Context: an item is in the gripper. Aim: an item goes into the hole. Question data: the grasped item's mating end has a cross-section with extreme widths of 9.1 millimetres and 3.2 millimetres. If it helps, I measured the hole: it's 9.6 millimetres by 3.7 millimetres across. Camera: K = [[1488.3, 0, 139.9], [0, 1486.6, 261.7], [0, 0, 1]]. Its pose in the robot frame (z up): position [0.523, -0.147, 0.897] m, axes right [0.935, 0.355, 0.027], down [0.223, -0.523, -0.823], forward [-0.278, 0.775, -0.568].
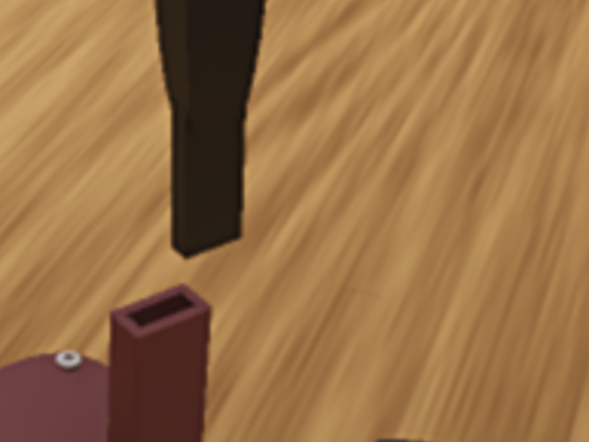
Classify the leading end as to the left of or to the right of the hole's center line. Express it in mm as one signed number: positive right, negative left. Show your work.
Leading end at [206, 244], hole at [161, 309]
Gap along the axis ≈ 16.2 mm
Pushed straight in, it lands at [200, 343]
Its miss has a component of 40.8 px right
Scale that way ≈ 7.33 px/mm
Offset = 40.8 / 7.33 = 5.6 mm
Answer: 5.6

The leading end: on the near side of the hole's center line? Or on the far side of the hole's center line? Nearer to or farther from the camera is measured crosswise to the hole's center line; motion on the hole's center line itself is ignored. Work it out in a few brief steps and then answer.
Leading end at [206, 244], hole at [161, 309]
Gap along the axis ≈ 16.2 mm
Pushed straight in, it lands at [200, 343]
Its miss has a component of 31.6 px to the near side
Scale that way ≈ 4.41 px/mm
Offset = 31.6 / 4.41 = 7.2 mm
Answer: Near side

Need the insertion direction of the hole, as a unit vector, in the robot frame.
[0.00, 0.00, -1.00]

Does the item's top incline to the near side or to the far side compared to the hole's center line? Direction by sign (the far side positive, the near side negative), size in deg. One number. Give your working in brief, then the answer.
If it were straight, the item would be seen about 56° from end-on
It's seen about 56° from end-on
Its top leans 56 - 56 = 0°
Answer: 0

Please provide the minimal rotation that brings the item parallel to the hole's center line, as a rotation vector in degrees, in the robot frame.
[-1, 2, 0]

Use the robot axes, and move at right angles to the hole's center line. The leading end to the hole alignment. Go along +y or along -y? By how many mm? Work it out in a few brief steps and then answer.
Move right ≈ -5.6 mm, along [0.95, 0.30, 0.00]
Move to the far side ≈ 7.2 mm, along [-0.30, 0.95, 0.00]
y: -5.6 × 0.3 + 7.2 × 0.95 = 5.2 mm
Answer: 5.2 mm +y

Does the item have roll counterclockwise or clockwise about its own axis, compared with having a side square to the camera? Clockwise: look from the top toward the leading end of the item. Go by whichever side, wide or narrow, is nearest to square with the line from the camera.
Counterclockwise

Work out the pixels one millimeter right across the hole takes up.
7.2

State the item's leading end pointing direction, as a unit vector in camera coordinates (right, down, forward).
[0.01, 0.82, 0.57]
